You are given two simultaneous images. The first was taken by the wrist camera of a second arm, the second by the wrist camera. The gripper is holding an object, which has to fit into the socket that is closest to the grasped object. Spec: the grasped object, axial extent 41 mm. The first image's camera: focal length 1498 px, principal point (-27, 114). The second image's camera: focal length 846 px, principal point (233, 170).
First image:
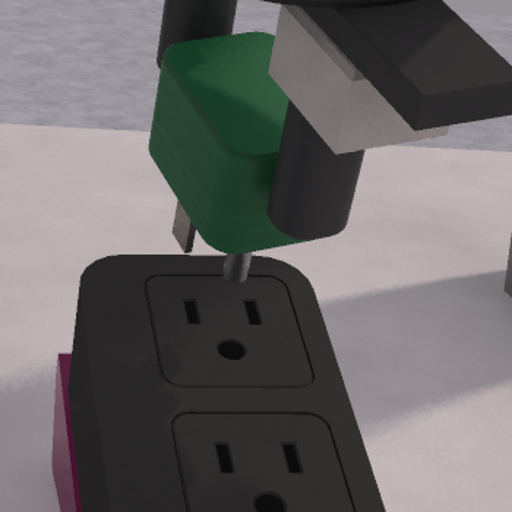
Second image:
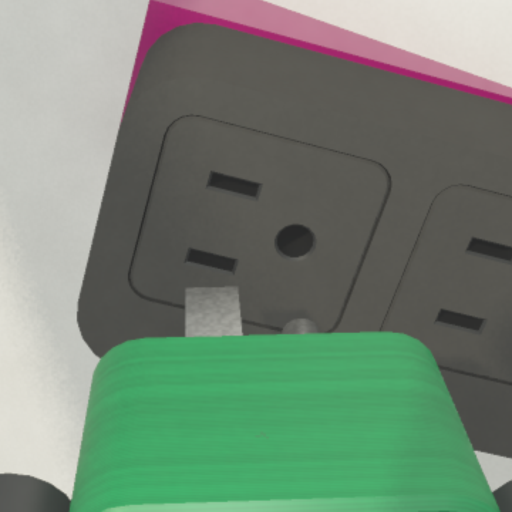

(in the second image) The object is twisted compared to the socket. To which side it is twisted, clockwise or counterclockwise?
Counterclockwise
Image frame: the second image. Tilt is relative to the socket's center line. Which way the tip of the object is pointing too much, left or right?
It points too much to the left.
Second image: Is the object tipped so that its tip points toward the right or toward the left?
Its tip points toward the left.
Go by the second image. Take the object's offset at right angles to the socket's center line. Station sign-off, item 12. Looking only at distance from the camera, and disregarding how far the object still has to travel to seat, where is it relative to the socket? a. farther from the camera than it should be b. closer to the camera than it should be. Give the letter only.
a
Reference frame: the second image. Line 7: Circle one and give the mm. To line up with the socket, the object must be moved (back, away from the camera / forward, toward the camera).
Forward, toward the camera, 3.7 mm
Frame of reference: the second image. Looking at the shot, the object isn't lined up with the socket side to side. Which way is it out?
Left
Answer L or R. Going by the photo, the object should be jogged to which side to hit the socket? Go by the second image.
R
